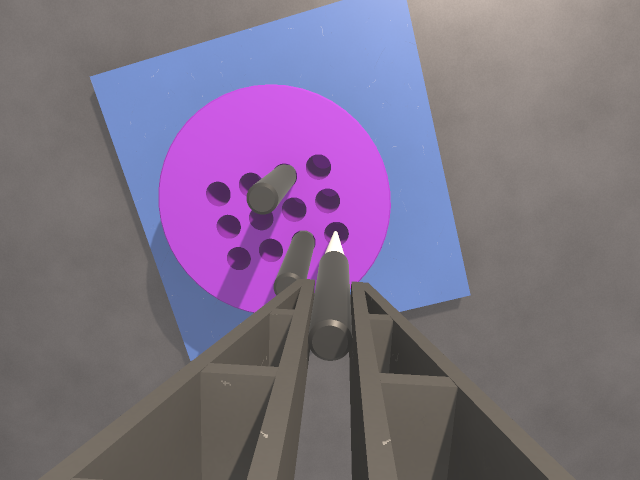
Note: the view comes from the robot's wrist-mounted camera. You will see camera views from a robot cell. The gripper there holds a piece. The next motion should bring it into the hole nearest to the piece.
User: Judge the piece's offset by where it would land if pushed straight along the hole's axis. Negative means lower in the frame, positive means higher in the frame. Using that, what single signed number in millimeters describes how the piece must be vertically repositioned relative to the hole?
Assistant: -1 mm

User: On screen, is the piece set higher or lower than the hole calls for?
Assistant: higher

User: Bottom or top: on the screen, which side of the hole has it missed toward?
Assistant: top
